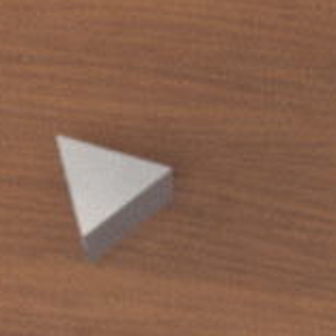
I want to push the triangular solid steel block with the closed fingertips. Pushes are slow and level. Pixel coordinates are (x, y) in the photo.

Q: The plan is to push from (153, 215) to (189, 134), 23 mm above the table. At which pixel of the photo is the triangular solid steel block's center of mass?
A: (105, 194)

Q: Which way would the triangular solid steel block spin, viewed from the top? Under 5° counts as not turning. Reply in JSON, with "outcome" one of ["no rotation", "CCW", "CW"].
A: {"outcome": "CCW"}
